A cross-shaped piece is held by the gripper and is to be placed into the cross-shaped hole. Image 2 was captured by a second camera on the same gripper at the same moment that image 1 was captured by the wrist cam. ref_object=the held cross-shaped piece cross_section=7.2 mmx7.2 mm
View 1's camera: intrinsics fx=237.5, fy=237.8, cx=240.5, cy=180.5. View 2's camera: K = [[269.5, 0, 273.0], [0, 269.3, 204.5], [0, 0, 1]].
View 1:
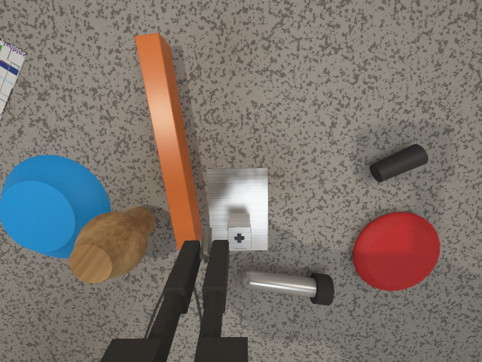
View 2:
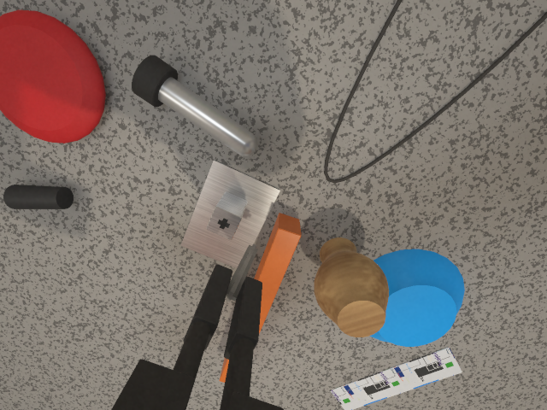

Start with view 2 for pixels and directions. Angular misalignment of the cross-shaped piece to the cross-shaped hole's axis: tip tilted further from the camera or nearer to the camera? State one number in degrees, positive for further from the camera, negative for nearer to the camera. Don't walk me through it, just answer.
-4
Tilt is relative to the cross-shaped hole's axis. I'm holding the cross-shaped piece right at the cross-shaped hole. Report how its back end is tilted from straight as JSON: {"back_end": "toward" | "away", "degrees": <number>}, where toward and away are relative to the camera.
{"back_end": "away", "degrees": 4}
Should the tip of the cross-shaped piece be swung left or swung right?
It should be swung left.
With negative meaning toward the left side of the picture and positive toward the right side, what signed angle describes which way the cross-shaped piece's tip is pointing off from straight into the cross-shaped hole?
+7°
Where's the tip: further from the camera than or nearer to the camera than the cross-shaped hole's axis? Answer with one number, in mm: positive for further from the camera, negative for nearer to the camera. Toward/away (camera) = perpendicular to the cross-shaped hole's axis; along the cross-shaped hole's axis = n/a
+11
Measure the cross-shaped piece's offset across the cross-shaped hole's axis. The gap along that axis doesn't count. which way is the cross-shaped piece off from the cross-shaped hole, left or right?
right
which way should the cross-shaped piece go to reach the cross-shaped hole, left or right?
left
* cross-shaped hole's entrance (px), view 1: (239, 238)
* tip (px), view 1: (207, 229)
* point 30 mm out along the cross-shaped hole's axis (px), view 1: (238, 257)
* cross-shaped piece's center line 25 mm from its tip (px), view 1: (206, 241)
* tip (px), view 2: (252, 248)
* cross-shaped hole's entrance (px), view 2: (223, 223)
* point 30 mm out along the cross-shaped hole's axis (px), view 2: (213, 245)
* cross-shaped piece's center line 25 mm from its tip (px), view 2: (243, 268)
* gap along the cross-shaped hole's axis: 1 mm
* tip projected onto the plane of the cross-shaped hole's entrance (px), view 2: (253, 247)
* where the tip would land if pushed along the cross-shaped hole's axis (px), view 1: (207, 229)
